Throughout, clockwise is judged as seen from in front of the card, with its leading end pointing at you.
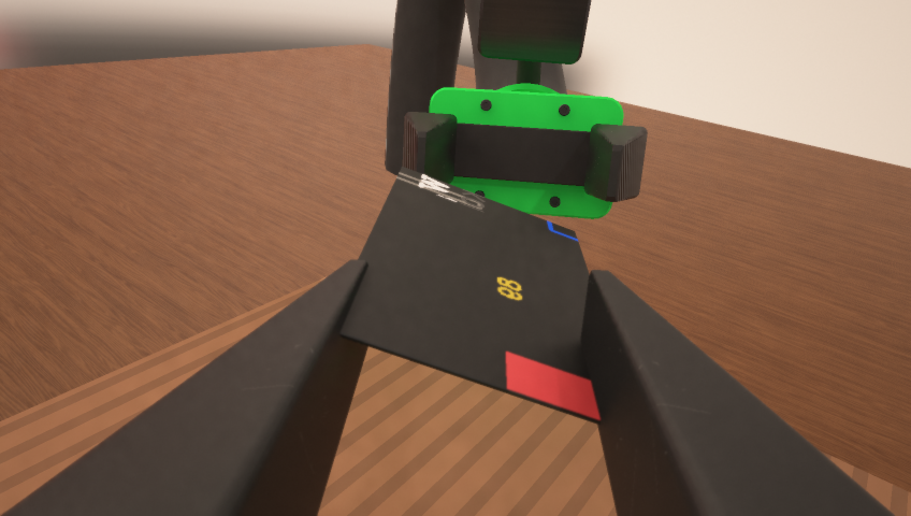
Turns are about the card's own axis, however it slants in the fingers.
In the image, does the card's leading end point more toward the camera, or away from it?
Away
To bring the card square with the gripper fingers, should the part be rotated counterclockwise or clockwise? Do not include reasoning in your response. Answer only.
Clockwise
